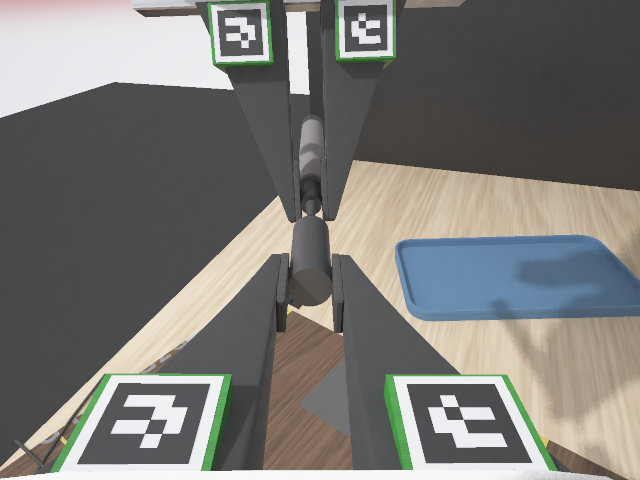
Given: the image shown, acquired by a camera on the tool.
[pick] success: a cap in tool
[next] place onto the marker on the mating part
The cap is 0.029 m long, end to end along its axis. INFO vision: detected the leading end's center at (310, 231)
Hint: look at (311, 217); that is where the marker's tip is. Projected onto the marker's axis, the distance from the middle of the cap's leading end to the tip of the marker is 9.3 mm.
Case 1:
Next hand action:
It's lined up and straight, so push it straight on.
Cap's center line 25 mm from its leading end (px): (310, 278)
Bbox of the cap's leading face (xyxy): [293, 215, 328, 247]
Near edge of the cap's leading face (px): (311, 214)
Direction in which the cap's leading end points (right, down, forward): [-0.02, -0.43, 0.90]
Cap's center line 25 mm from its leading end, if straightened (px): (310, 278)
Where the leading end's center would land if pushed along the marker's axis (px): (311, 217)
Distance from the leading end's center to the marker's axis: 0.0 mm
